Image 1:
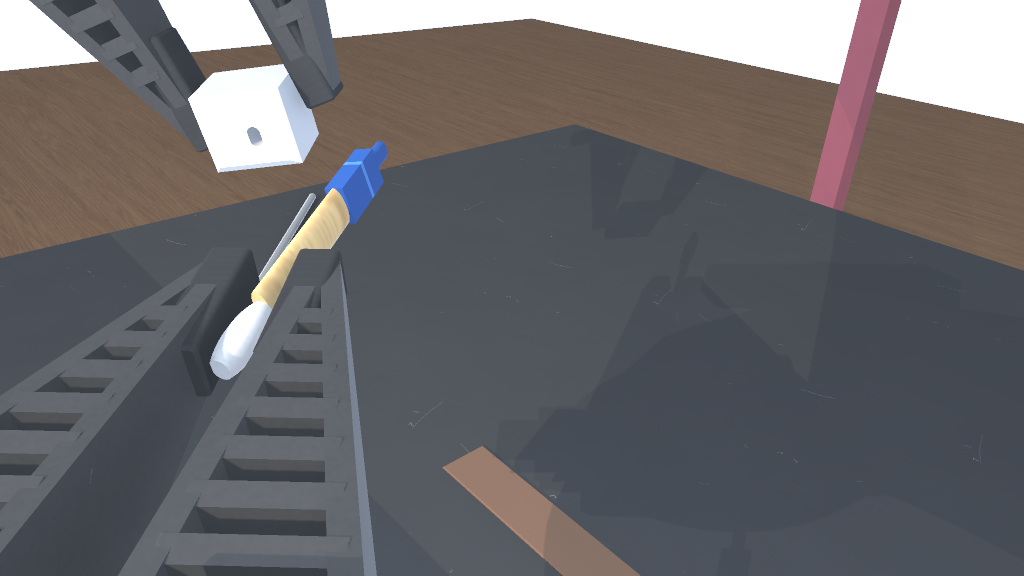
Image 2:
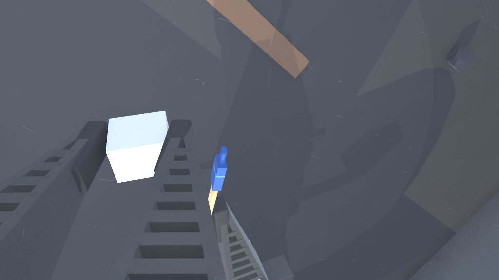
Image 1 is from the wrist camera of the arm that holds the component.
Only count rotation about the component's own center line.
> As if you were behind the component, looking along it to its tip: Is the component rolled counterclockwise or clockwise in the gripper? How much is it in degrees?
11.2 degrees counterclockwise

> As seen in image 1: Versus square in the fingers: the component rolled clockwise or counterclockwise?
counterclockwise
